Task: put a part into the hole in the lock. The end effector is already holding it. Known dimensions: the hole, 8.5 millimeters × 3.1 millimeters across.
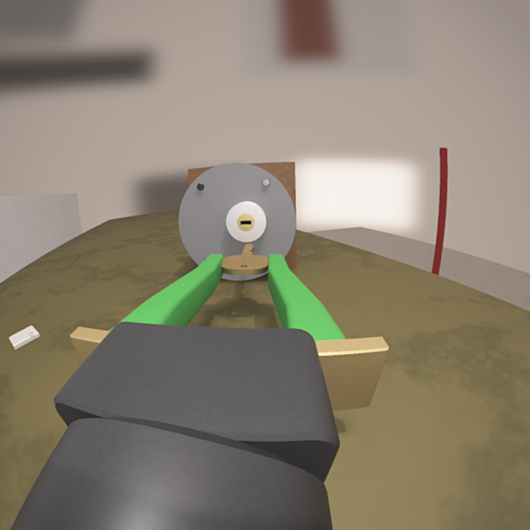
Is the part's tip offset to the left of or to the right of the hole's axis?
right

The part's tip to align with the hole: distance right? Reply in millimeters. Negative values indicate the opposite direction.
-3.7

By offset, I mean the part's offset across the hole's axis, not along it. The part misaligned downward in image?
Yes

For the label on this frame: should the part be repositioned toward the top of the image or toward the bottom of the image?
Top

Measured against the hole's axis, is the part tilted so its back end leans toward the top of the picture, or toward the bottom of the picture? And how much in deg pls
1° down

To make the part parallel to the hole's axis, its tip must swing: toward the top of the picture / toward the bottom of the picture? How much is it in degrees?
1° down

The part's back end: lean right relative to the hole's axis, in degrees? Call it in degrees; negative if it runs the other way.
3

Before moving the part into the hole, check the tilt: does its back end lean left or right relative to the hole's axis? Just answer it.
right
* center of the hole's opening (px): (245, 222)
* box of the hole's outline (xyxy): [240, 220, 251, 224]
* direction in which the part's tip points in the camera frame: [0.00, -0.32, 0.95]
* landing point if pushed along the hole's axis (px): (251, 244)
